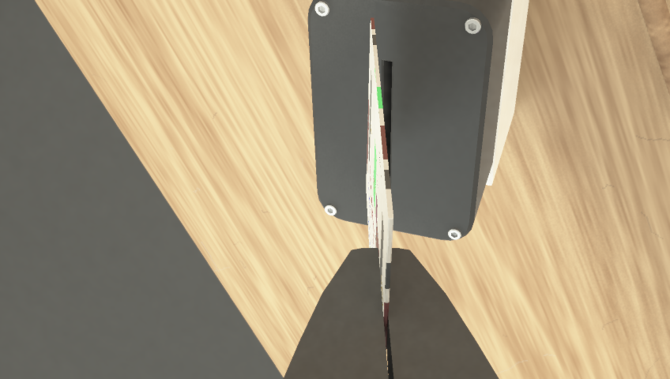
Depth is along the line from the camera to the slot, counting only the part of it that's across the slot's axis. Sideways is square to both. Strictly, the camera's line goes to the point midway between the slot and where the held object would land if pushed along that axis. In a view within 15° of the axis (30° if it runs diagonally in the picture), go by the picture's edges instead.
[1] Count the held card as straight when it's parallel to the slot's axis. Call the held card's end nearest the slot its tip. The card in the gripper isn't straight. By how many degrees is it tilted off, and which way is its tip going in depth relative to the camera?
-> 9°, tip away from the camera
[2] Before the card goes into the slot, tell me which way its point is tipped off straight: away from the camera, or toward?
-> Away
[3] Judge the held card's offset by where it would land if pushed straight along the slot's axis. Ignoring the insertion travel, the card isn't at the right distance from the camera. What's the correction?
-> Move it farther from the camera.
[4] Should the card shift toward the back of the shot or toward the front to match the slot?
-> Toward the back
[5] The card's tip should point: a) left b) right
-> b
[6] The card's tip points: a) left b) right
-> a
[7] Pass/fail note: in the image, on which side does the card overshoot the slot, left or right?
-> Left
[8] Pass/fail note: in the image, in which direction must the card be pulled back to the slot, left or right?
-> Right
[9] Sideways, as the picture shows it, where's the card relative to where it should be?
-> Too far left
